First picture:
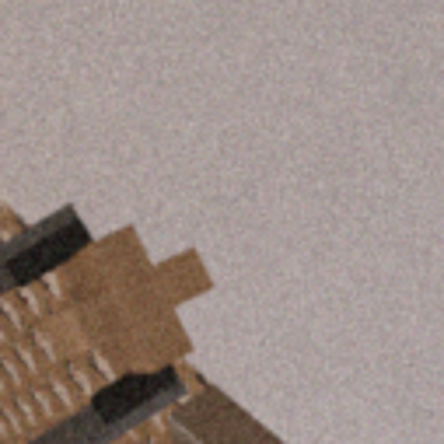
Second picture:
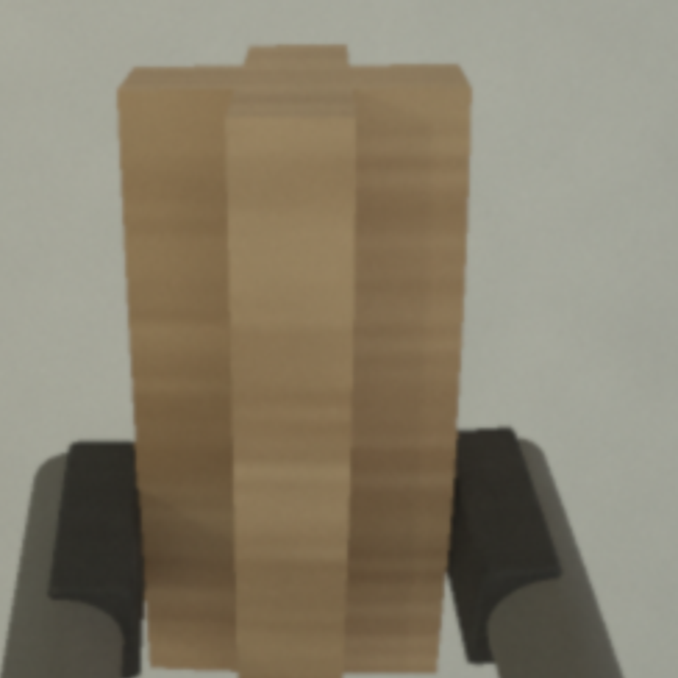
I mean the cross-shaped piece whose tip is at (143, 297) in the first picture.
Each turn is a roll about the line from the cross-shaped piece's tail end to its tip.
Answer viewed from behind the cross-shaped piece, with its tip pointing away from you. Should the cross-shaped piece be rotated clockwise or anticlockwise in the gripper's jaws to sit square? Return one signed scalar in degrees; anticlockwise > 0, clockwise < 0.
-6
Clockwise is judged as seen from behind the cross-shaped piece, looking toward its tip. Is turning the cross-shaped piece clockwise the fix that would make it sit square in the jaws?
yes
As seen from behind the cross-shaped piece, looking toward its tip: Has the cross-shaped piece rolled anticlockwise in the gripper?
yes
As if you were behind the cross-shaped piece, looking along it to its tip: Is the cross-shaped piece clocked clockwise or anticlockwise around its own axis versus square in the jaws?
anticlockwise
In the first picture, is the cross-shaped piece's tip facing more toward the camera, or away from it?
toward
